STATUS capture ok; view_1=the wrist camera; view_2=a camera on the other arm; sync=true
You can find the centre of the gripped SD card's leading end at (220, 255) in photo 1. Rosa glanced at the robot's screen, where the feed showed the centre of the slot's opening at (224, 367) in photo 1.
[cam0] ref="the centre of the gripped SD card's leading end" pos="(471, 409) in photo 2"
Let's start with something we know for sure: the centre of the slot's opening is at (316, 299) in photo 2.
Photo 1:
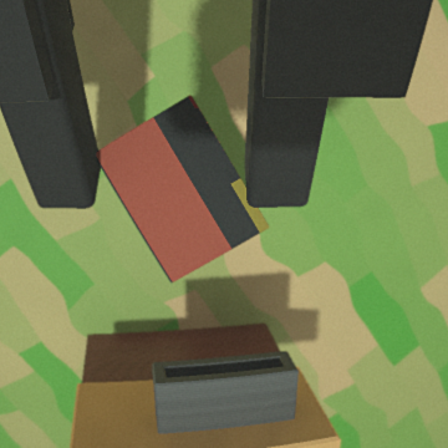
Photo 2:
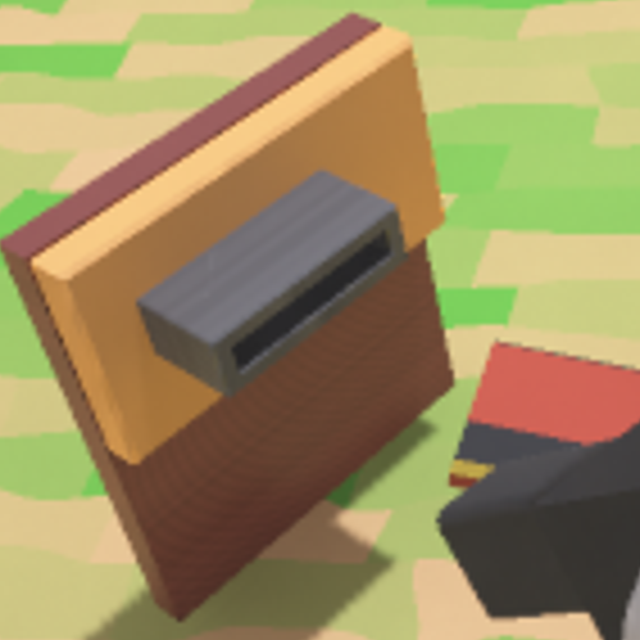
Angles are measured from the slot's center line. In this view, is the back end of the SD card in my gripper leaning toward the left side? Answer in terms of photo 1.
Yes
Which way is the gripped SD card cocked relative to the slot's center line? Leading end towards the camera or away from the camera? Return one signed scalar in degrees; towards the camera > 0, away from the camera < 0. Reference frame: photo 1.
8
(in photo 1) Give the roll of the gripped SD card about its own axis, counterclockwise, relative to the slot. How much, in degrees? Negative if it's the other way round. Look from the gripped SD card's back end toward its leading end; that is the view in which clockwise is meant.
-9
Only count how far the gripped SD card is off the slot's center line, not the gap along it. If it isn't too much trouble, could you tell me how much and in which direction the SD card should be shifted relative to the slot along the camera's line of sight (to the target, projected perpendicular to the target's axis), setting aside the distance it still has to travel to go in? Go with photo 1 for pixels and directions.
5.1 mm toward the camera
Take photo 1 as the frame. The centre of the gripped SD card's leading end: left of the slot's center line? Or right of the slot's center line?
Left
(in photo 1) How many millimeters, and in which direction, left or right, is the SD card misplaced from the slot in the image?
0.9 mm, left
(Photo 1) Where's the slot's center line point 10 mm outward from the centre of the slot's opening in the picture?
(224, 328)
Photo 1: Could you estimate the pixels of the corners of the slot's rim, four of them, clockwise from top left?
(164, 367), (279, 356), (284, 365), (166, 376)
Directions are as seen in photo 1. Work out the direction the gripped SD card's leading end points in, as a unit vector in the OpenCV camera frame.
[0.51, 0.86, 0.02]
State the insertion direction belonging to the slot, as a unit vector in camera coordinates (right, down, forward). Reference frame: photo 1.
[0.01, 0.99, 0.17]
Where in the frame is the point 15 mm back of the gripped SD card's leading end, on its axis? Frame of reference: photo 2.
(597, 435)
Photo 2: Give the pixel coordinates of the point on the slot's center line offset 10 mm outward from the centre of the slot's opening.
(373, 330)
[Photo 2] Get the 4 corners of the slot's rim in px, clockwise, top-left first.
(233, 348), (387, 230), (392, 254), (241, 372)
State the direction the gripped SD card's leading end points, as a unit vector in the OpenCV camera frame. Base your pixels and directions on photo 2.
[-0.98, -0.20, 0.05]
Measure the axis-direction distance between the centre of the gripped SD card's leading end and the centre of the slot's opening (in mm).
24.8 mm
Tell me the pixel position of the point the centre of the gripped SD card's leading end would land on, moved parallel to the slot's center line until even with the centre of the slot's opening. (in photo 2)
(325, 329)
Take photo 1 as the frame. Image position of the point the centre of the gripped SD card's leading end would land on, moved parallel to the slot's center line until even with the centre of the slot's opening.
(220, 355)
